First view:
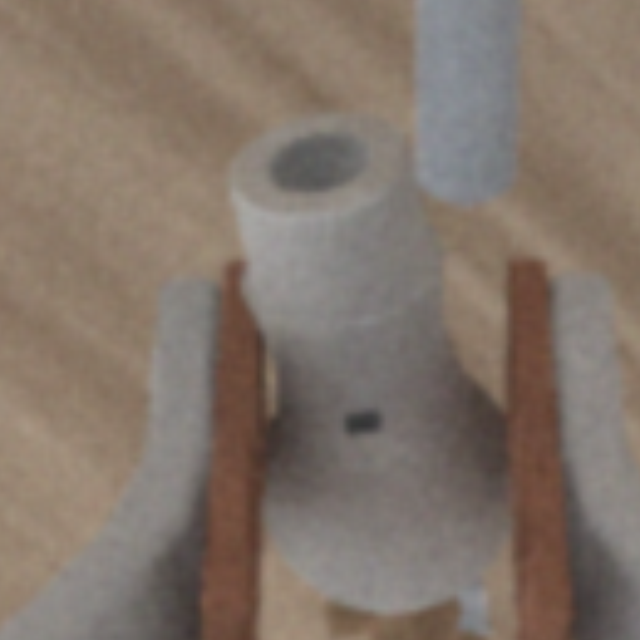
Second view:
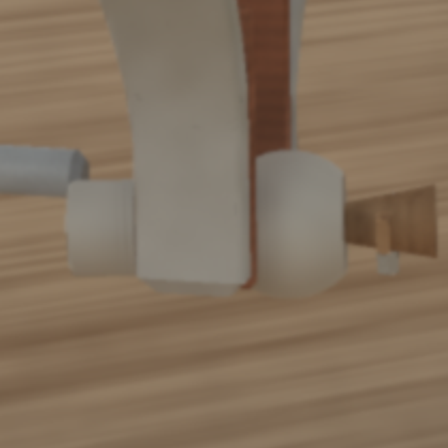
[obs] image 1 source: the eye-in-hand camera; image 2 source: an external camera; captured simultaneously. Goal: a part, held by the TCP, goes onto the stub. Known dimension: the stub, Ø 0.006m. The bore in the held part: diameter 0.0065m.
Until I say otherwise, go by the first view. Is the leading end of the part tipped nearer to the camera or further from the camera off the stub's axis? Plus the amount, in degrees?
further, 2°
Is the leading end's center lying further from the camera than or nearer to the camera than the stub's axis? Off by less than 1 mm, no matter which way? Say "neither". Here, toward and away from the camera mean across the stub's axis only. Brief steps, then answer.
The first view: leading end at x=319, y=162, stub at x=466, y=188
The second view: leading end at x=72, y=229, stub at x=85, y=174
Let g be the gap along the axis, d the offset away from the first view's camera, and s the offset to the right in the first view
s ≈ -8.9 mm
In the first view it looks -1.5 mm out along the axis: 0.8 g - 0.6 d - 0.02 s = -1.5
In the second view it looks 6.5 mm across the axis (down is positive): 0.96 d - 0.28 s = 6.5
Solving: g = 1.0 mm, d = 4.2 mm
=> further
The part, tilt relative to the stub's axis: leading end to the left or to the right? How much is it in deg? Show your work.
Leading end at x=319, y=162
30 mm back along its center line: x=399, y=525
If it were straight, that would be at x=330, y=517
The difference has a component of 69.5 px to the right
At about 14.75 px/mm, that's 69.5 / 14.75 = 4.7 mm
Its rear end leans asin(4.7 / 30) = 9° that way, so its leading end points to the left
=> left, 9°
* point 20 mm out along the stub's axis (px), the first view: x=463, y=437
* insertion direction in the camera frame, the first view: [-0.02, -0.76, -0.64]
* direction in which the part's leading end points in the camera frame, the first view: [-0.18, -0.78, -0.60]
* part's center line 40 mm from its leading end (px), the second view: x=409, y=221
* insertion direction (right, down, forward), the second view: [-0.97, -0.06, 0.22]
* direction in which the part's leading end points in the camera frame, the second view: [-1.00, 0.02, 0.08]
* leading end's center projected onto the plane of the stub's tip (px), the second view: x=64, y=228
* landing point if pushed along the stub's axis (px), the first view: x=319, y=148
